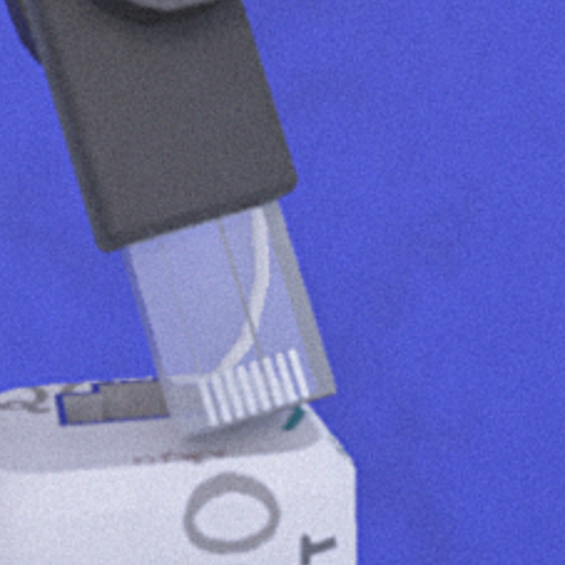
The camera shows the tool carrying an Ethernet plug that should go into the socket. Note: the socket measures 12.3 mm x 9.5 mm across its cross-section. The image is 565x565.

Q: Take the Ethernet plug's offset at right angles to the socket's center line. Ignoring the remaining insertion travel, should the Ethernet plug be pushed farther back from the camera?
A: Yes.
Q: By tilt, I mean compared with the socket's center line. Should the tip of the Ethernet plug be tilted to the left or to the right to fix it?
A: The tip should be tilted to the left.
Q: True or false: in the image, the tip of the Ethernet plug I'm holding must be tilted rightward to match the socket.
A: False
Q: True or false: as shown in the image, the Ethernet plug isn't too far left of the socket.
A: True
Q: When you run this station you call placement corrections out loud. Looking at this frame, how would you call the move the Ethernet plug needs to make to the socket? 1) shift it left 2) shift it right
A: 1
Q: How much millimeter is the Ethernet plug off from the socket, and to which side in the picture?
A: 9.0 mm to the right
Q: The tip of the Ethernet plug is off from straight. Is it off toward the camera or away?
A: toward
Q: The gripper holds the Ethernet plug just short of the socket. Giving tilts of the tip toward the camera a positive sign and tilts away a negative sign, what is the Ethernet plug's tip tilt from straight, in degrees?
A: +13°
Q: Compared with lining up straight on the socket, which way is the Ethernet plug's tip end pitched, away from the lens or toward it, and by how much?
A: Toward the lens, 13°
